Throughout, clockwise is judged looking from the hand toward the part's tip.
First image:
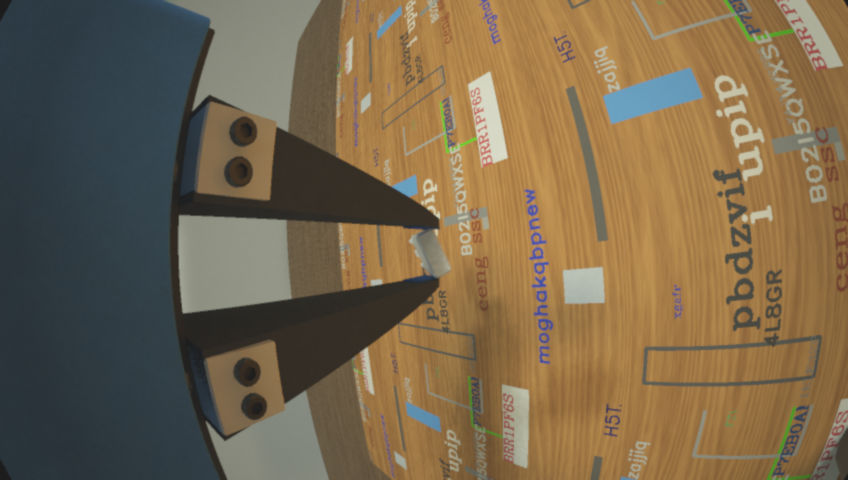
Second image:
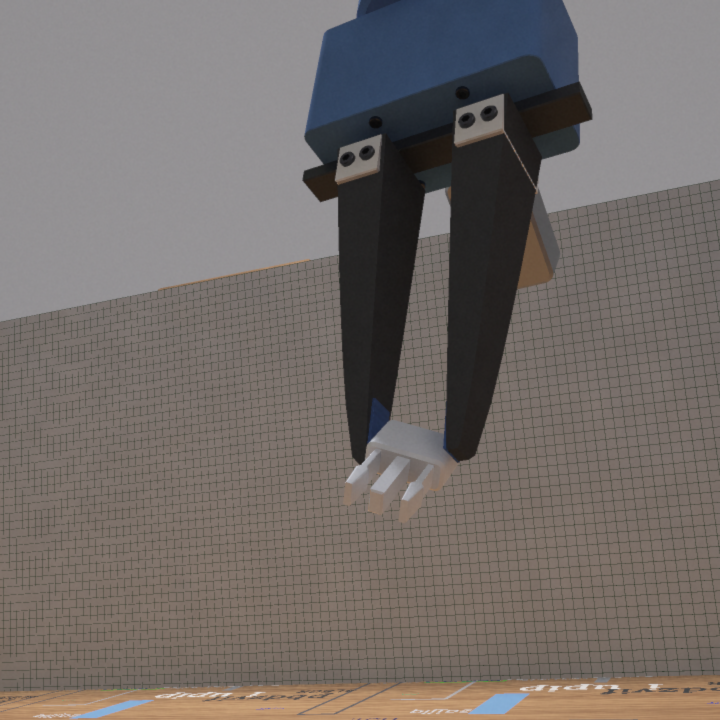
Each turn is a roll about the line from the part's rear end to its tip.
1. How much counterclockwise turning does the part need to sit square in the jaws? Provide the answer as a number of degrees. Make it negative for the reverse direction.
-26
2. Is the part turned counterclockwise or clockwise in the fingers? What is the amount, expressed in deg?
Counterclockwise, 26°
